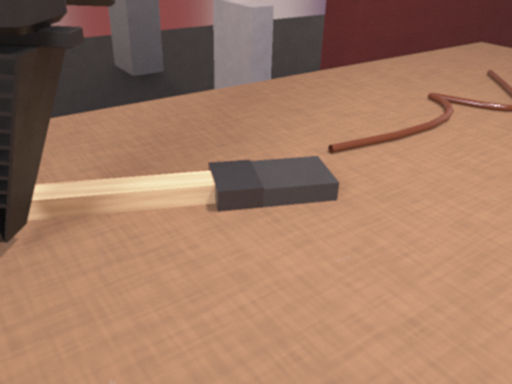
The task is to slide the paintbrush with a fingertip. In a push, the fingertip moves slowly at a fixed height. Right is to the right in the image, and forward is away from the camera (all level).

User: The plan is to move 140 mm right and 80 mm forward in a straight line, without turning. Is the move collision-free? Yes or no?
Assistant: No
